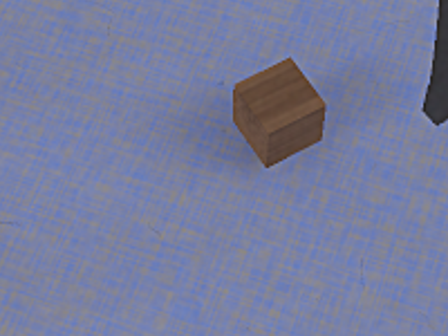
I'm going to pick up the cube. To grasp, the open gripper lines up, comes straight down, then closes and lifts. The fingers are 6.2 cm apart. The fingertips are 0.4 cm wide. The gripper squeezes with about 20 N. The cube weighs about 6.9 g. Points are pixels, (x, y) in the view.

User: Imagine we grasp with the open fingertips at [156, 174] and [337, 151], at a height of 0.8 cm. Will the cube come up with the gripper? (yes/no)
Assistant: no
